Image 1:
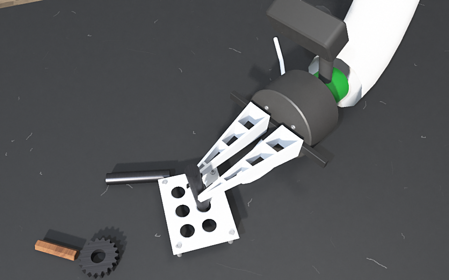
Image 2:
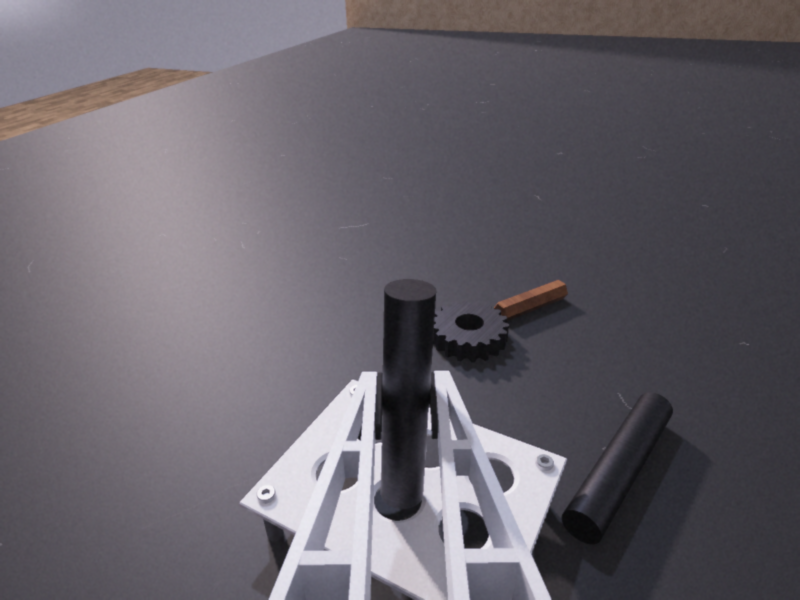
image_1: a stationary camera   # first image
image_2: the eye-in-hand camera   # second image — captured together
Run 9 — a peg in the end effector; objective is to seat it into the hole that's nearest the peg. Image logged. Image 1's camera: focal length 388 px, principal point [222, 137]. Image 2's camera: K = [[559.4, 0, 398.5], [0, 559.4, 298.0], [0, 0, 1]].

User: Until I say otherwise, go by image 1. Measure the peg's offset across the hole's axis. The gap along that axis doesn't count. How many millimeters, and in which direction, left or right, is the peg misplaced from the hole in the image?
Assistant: 1.0 mm, left
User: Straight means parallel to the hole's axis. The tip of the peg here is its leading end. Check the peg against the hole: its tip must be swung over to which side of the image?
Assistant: Left
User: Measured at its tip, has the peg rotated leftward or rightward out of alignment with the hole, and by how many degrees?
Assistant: Rightward, 8°
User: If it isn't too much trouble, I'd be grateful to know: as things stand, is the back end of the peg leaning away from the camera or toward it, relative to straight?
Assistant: Toward
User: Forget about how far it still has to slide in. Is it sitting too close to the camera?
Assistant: No
